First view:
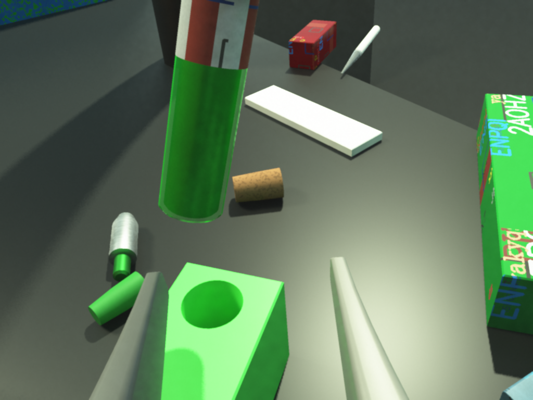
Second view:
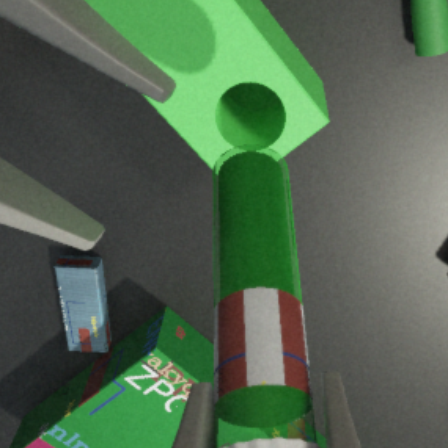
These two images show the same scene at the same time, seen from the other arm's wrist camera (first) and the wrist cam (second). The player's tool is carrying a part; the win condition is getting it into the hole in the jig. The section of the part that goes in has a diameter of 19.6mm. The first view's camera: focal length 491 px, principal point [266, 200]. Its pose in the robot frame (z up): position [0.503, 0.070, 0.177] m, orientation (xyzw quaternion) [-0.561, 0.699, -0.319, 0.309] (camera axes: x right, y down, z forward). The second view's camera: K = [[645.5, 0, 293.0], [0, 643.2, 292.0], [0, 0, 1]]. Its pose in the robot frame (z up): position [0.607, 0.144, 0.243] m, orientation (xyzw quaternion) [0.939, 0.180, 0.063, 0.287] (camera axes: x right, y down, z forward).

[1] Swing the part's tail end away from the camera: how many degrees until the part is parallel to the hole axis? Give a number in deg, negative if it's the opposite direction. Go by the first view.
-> -10

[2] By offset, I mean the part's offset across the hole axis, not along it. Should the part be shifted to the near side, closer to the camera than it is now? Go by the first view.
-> Yes

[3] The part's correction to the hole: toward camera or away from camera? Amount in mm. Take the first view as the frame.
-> Toward camera, 1.5 mm.

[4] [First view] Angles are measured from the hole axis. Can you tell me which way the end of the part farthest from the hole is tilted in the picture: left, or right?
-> Right

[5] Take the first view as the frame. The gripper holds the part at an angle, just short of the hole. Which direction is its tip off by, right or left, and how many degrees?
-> Left, 18 degrees

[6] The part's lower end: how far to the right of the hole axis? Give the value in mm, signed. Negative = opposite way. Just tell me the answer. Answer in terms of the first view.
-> -0.5

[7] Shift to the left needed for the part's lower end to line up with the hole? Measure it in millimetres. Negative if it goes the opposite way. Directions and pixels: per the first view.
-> -0.5
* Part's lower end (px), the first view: [190, 209]
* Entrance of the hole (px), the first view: [212, 303]
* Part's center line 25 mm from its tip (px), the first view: [201, 131]
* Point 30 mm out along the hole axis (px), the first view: [198, 240]
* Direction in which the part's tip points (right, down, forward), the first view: [-0.19, 0.90, 0.39]
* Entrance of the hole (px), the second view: [250, 117]
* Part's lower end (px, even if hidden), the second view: [250, 171]
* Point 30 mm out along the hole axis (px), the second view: [246, 154]
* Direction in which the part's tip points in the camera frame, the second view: [-0.08, -0.81, 0.58]
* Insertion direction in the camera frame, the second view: [-0.02, -0.56, 0.83]
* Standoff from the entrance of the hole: 41.4 mm
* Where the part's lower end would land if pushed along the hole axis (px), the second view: [255, 117]
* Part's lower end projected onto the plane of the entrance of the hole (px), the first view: [210, 300]

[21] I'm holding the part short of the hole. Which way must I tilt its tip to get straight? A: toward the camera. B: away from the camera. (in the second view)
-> B

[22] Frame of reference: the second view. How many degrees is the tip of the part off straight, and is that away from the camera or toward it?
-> 20°, toward the camera
